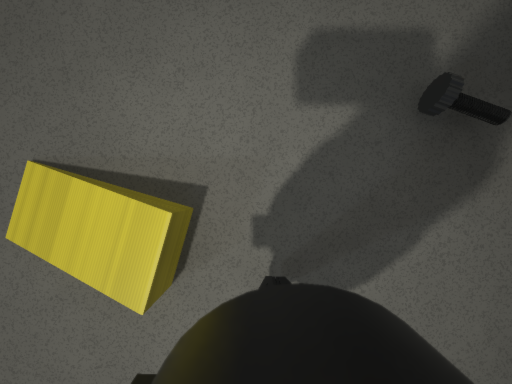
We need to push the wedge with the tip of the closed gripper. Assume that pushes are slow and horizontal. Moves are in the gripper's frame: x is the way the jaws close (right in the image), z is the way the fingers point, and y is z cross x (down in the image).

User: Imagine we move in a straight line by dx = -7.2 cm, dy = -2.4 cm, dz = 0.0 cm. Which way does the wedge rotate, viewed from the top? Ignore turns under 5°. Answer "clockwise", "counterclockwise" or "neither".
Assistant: neither

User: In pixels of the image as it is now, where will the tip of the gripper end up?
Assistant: (165, 247)

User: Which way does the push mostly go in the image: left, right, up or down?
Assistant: left

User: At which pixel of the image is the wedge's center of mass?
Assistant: (111, 232)
